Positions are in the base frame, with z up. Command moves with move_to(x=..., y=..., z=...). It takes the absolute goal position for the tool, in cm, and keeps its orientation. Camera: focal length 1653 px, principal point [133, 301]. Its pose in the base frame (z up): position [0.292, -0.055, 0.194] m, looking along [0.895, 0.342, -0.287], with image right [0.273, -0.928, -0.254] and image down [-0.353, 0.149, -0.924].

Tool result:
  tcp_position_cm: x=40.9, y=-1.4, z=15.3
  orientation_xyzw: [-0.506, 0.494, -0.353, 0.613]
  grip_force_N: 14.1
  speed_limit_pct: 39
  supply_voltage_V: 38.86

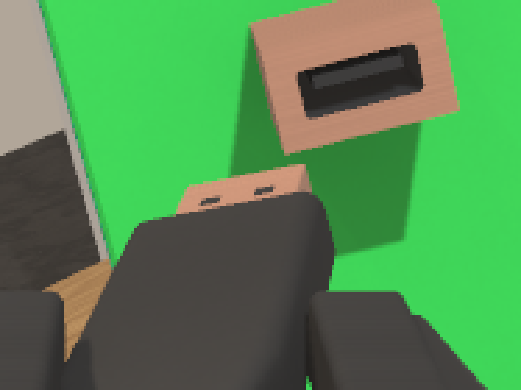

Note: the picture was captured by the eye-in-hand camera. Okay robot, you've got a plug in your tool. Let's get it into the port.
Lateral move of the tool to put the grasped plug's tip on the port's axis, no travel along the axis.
move_to(x=41.3, y=-2.7, z=15.8)

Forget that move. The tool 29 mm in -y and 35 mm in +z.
move_to(x=40.9, y=-4.3, z=18.8)
